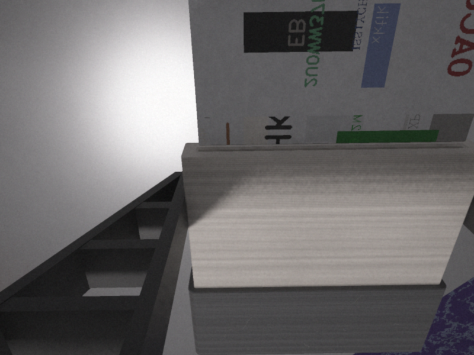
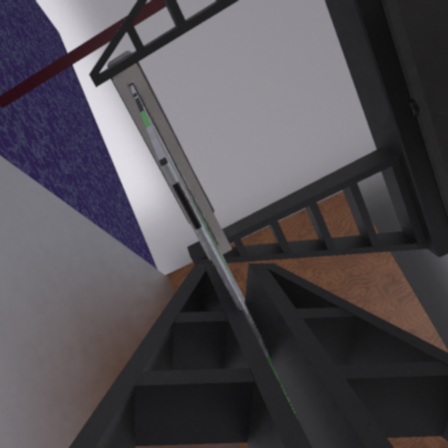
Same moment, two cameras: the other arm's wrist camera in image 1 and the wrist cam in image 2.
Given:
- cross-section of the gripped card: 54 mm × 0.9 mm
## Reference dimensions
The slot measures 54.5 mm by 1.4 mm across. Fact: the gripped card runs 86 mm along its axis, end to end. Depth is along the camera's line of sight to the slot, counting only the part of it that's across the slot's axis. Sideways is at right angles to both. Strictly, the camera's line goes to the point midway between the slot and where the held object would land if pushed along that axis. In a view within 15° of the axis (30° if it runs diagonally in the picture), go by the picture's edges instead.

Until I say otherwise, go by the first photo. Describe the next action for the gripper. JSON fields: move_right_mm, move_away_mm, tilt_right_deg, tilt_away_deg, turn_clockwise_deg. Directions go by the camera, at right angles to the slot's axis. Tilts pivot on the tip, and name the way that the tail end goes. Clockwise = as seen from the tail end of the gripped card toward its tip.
{"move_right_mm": 0.1, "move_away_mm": -0.1, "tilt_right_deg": 0, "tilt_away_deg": 0, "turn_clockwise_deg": 0}
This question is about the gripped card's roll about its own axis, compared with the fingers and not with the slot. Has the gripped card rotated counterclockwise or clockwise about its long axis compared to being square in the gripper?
counterclockwise
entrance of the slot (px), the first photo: (331, 147)
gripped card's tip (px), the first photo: (331, 143)
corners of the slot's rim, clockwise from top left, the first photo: (203, 148), (457, 144), (461, 147), (202, 150)
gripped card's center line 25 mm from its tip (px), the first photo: (349, 5)
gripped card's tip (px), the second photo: (177, 172)
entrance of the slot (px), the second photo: (176, 171)
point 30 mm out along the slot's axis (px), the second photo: (192, 203)
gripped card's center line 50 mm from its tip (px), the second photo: (208, 236)
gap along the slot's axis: 0.001 m
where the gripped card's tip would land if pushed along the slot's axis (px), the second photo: (176, 171)
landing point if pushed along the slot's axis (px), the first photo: (330, 147)
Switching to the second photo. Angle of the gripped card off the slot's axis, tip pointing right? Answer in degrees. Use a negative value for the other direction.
0.1
